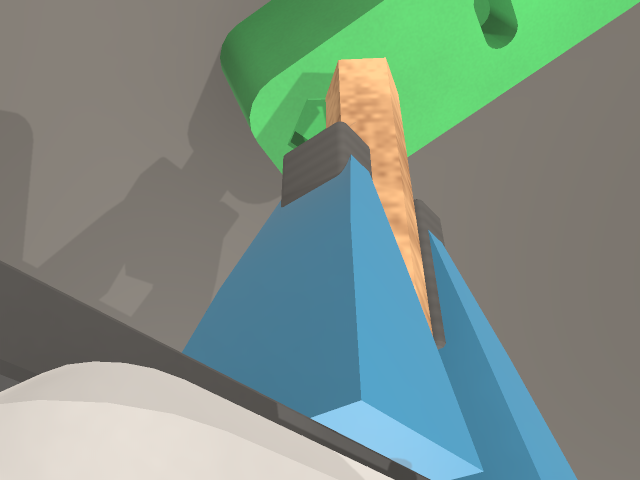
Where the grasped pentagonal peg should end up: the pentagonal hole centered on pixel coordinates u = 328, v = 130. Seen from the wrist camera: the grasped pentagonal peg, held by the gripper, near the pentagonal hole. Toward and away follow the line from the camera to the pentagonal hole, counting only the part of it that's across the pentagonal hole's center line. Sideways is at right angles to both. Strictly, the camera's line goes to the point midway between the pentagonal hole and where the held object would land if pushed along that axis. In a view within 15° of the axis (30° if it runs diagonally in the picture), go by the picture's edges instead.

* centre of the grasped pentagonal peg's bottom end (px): (361, 85)
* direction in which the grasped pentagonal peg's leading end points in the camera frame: [-0.01, -0.77, 0.64]
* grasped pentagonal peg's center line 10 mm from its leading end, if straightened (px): (380, 107)
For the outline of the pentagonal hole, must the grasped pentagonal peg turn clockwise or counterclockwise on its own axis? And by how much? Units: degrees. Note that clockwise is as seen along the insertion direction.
11 degrees clockwise
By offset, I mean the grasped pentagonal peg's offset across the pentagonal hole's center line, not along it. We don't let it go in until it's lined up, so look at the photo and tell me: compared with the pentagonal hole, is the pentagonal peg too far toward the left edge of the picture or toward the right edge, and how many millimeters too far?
Toward the right edge, 12 mm
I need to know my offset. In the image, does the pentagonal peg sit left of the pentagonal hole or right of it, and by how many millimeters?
Right of it, 12 mm
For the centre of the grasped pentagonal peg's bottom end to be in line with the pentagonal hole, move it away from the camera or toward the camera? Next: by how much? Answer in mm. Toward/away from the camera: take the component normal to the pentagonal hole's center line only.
12 mm away
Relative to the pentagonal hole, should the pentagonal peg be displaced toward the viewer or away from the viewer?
Away from the viewer
